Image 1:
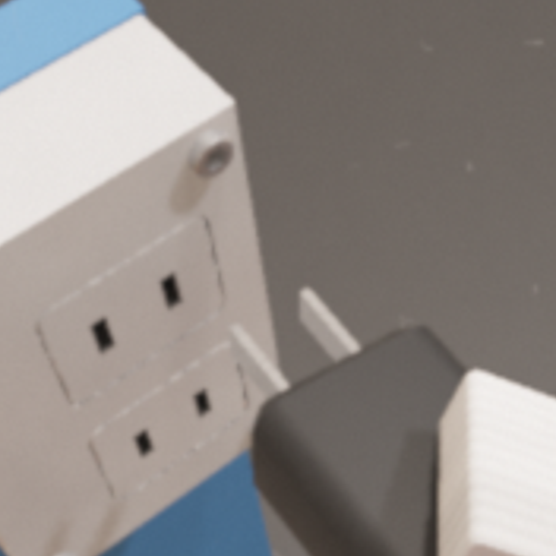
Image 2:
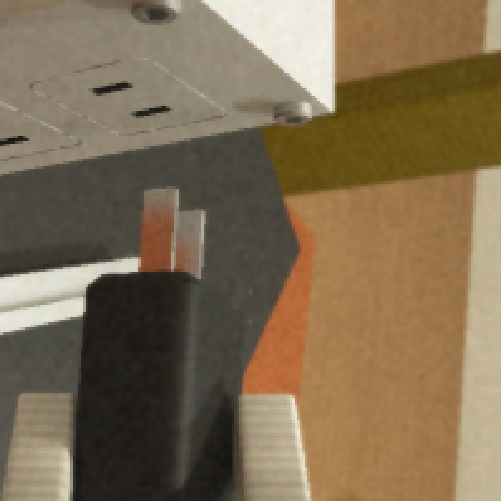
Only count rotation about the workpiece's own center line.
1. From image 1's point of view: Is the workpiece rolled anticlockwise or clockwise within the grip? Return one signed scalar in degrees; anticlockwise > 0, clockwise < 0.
24.7
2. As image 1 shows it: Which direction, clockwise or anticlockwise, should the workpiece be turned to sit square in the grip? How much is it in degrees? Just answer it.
Clockwise, 24.7 degrees
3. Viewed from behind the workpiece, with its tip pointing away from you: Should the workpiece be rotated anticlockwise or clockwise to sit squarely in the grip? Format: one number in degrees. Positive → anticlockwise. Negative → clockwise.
-24.7
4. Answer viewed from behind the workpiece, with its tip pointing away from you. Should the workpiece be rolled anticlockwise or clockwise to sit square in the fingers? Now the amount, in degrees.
Clockwise, 24.7 degrees
